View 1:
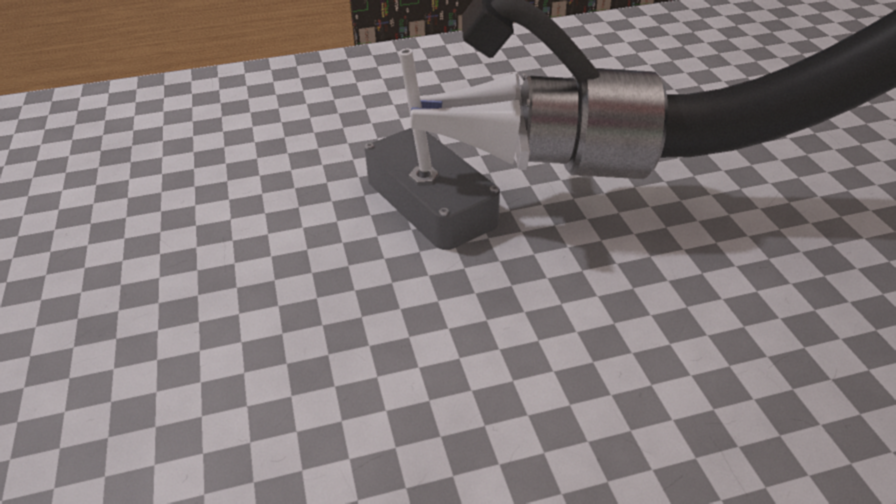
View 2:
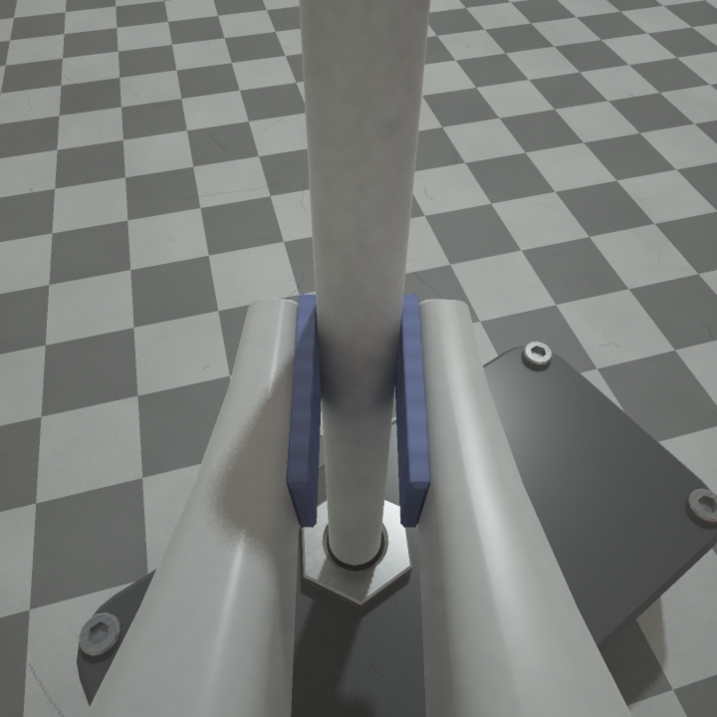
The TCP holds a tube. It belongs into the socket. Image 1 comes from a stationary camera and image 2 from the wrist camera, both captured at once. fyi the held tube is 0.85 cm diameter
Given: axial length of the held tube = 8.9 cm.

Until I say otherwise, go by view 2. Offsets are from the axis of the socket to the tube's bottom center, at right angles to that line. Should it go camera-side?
No.
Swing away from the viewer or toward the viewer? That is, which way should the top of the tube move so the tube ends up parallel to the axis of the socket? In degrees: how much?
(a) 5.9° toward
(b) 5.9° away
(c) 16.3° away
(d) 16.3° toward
a
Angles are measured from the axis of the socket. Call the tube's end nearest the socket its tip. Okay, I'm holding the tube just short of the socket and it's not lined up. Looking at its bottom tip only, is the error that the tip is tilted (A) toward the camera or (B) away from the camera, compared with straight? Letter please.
A
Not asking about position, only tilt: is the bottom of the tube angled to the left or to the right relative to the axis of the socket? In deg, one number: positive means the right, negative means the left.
-0.8
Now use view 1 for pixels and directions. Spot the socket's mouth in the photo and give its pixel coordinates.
(423, 173)
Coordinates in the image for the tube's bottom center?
(425, 168)
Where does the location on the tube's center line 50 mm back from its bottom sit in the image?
(415, 105)
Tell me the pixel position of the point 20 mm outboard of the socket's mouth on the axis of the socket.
(422, 149)
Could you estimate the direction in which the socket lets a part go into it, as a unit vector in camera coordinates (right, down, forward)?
[0.02, 0.75, 0.66]
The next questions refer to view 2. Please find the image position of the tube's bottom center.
(354, 539)
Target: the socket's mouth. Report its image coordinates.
(355, 539)
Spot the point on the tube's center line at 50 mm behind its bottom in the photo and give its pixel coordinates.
(359, 317)
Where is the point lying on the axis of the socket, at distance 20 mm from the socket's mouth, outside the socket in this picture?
(354, 491)
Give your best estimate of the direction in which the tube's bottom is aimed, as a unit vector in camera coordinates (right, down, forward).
[-0.01, 0.68, 0.74]
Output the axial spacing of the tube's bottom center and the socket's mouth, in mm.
4.4 mm
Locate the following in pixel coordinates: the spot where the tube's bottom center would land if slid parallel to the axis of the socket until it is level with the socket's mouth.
(355, 548)
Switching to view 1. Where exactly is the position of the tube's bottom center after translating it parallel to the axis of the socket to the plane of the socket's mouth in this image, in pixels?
(426, 173)
